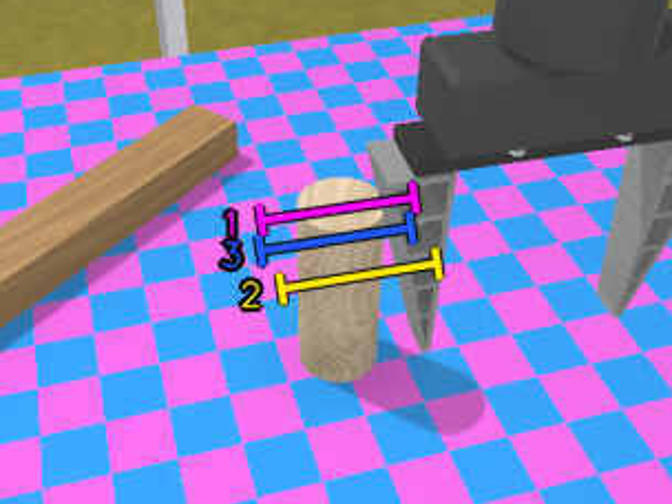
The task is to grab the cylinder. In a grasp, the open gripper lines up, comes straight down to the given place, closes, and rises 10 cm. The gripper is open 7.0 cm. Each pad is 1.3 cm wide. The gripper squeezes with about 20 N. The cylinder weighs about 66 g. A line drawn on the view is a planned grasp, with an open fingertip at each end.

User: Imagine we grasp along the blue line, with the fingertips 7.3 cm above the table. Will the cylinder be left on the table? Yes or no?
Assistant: No
